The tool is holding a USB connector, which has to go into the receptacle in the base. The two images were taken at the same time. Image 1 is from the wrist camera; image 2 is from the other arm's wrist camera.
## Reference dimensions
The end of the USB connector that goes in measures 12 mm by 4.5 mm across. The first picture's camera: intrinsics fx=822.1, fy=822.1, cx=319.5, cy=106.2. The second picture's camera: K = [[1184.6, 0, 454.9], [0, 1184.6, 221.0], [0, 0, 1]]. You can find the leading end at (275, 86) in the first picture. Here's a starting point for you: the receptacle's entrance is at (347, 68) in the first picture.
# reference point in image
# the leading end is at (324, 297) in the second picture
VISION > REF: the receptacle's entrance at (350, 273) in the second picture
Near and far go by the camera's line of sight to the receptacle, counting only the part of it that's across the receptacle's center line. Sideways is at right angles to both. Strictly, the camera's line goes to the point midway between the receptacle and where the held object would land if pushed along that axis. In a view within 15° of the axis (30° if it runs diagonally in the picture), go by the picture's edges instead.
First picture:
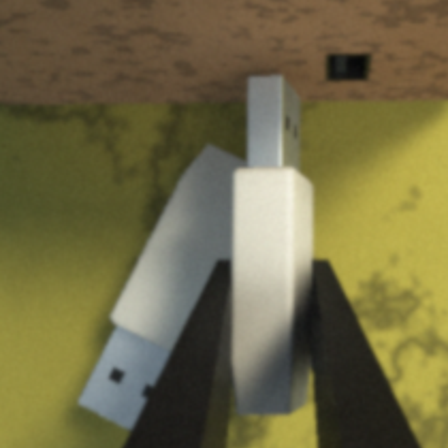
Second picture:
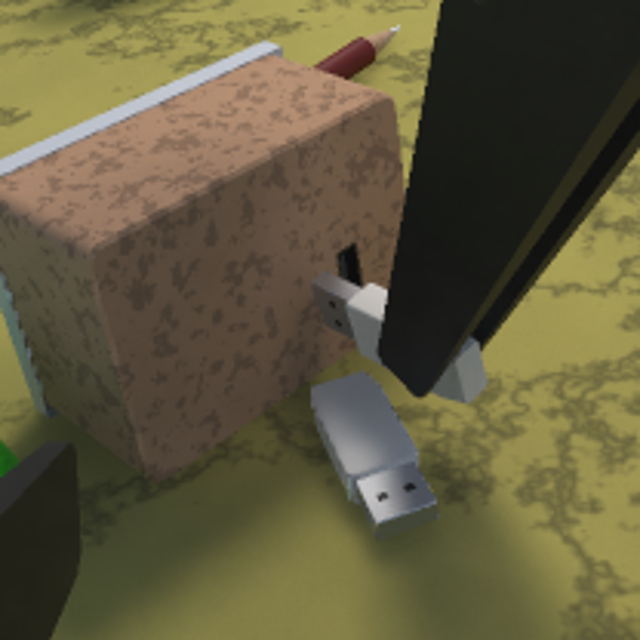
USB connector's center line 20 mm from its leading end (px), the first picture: (274, 237)
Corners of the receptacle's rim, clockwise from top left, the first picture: (329, 54), (367, 54), (363, 79), (329, 80)
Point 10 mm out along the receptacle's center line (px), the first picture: (348, 140)
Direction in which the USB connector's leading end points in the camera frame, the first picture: [-0.01, -0.97, 0.23]
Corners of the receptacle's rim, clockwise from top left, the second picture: (338, 254), (354, 244), (361, 292), (345, 302)
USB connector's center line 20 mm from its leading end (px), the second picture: (393, 332)
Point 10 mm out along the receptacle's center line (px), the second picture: (383, 289)
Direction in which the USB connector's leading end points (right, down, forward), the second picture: [-0.74, -0.31, 0.60]
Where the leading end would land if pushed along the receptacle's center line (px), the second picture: (315, 293)
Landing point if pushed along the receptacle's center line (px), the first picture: (275, 67)
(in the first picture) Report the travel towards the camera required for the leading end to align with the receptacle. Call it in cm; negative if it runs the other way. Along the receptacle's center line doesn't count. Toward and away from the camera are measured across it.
0.0
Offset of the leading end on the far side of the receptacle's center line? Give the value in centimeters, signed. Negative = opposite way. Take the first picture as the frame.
0.0
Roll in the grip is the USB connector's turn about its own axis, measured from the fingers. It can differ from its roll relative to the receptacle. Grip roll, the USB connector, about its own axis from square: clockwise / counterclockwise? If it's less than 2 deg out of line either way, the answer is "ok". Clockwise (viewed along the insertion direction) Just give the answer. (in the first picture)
Counterclockwise
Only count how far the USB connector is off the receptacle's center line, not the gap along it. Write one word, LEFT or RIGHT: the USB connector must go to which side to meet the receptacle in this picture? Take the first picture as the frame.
RIGHT
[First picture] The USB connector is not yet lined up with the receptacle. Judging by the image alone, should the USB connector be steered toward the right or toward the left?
Toward the right
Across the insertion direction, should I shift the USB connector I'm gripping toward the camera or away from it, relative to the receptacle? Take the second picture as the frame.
I should shift it away from the camera.
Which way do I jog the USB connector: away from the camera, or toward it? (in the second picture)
away
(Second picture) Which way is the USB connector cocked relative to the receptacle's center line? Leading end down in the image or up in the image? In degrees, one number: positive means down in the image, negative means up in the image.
0
